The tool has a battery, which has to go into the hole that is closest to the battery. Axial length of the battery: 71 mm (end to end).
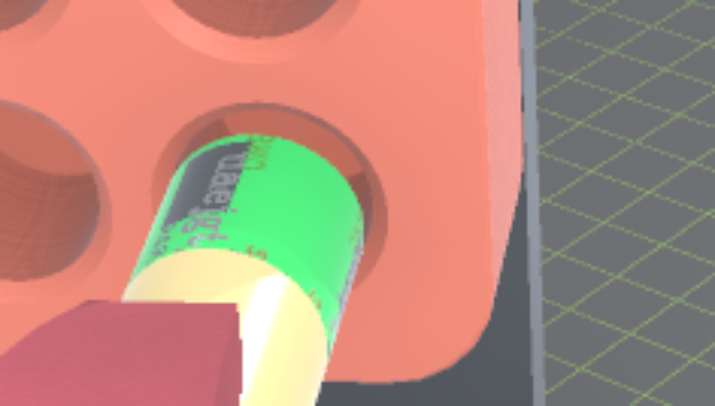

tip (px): (265, 221)
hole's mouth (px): (268, 210)
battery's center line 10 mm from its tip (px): (245, 274)
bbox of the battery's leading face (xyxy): [165, 133, 364, 305]
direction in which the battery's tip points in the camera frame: [0.17, -0.64, 0.75]
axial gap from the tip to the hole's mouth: 2.4 mm
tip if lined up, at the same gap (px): (264, 222)
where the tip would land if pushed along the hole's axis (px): (269, 209)
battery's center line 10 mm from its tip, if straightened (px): (246, 271)
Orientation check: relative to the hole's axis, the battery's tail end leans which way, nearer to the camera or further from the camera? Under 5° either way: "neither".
neither
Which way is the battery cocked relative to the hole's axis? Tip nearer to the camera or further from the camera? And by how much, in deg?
2° nearer
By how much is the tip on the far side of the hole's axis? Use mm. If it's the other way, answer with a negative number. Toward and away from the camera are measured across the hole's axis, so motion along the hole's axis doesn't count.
-0.2
